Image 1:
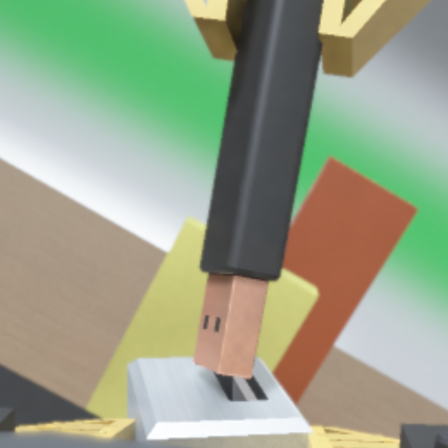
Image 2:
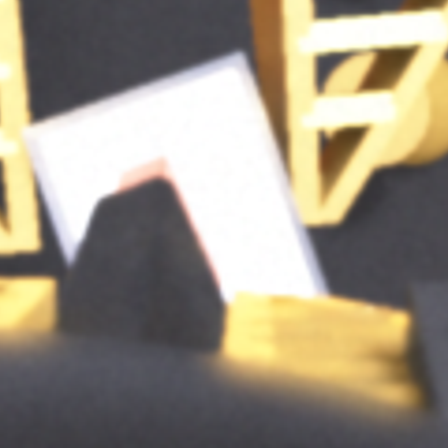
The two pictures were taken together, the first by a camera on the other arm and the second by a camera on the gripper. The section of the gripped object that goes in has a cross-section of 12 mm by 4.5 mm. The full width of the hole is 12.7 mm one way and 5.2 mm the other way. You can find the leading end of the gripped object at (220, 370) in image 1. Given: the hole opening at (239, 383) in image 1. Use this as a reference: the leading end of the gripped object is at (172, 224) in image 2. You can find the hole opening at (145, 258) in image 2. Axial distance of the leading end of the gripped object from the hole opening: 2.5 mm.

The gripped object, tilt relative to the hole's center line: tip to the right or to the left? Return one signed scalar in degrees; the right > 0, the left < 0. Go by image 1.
-8
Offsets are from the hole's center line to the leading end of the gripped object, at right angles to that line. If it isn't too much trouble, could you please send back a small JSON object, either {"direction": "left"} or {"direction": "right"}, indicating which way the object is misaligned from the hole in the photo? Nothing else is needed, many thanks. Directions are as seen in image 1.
{"direction": "left"}
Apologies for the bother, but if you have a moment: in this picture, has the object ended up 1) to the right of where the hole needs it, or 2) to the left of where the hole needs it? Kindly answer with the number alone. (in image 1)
2
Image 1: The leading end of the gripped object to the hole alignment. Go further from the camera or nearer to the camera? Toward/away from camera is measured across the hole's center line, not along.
Further
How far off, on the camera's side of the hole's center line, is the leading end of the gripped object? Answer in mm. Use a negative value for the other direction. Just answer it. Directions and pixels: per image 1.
2.5
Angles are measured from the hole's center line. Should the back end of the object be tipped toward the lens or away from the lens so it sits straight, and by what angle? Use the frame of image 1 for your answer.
Toward the lens, 16°
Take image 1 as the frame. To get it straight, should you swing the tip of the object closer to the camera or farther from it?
farther
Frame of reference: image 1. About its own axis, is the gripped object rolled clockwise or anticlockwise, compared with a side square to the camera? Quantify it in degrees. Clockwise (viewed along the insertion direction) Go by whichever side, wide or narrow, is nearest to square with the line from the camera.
Anticlockwise, 17°
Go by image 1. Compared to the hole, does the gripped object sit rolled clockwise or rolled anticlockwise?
Anticlockwise
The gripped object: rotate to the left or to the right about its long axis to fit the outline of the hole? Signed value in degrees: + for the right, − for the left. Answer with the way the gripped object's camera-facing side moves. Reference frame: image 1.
-4
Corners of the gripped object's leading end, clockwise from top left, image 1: (192, 363), (224, 368), (252, 379), (217, 373)
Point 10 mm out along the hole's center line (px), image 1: (242, 309)
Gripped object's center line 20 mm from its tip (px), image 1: (248, 212)
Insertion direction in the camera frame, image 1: [-0.04, 0.92, 0.39]
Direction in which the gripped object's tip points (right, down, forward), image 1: [-0.17, 0.98, 0.13]
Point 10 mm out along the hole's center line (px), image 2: (150, 260)
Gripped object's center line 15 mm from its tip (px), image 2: (162, 280)
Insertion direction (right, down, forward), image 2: [-0.02, -0.03, 1.00]
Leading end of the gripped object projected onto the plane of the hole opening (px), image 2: (170, 225)
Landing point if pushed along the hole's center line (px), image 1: (220, 389)
